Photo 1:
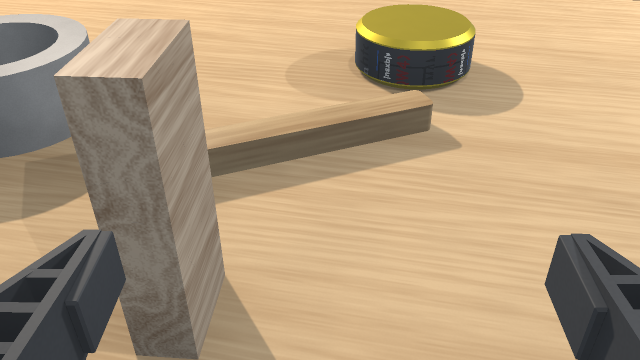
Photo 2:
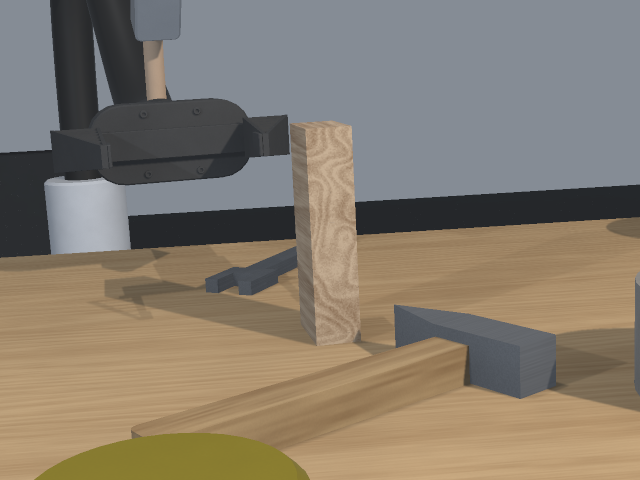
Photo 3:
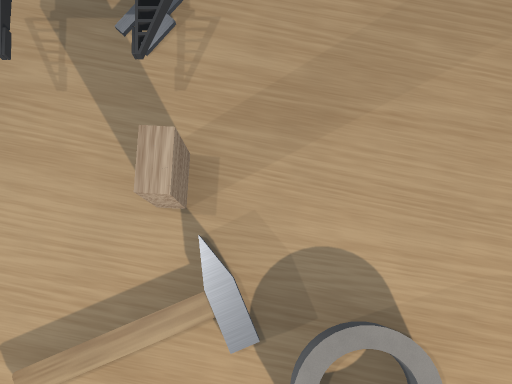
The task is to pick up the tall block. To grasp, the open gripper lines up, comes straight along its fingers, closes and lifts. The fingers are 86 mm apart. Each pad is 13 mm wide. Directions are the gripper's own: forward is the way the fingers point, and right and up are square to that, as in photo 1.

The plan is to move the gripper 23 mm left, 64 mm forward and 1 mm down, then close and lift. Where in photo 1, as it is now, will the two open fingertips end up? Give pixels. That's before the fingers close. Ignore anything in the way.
[111, 111] and [403, 112]

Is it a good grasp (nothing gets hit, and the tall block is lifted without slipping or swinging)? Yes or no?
No
